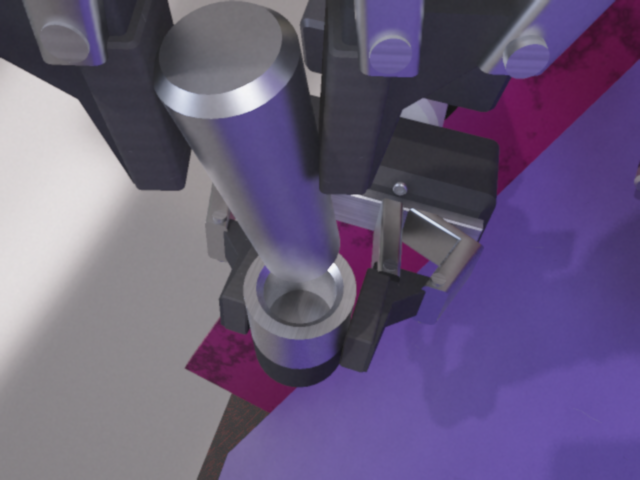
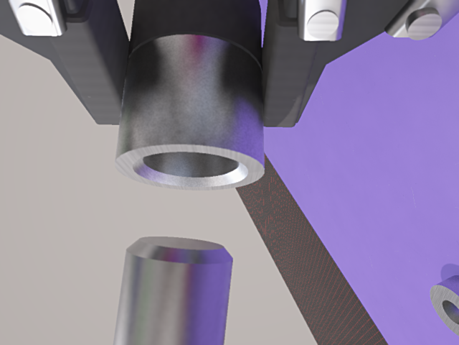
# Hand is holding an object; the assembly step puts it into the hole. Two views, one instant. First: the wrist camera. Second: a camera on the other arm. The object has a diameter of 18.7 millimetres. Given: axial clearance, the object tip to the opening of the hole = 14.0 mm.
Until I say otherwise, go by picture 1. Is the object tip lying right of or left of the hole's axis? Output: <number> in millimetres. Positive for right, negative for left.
0.2

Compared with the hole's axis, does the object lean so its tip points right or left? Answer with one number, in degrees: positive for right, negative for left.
9.2

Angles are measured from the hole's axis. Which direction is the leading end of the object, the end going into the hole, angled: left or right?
right

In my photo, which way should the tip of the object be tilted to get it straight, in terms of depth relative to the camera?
Toward the camera

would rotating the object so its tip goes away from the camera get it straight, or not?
no

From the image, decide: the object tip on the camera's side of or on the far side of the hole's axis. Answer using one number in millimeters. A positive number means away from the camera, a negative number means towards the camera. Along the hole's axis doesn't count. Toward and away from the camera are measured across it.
2.8

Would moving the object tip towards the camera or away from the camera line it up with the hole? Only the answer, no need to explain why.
towards
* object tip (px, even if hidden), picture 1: (301, 247)
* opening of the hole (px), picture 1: (300, 286)
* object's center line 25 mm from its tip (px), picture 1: (280, 195)
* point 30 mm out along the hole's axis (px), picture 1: (300, 216)
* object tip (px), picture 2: (182, 242)
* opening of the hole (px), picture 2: (191, 172)
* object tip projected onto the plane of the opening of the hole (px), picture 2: (186, 167)
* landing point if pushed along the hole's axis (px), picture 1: (301, 276)

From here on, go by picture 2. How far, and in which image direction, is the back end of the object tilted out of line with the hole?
3.9° to the left

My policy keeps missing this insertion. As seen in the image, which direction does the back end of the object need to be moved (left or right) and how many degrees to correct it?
Right, 3.9 degrees
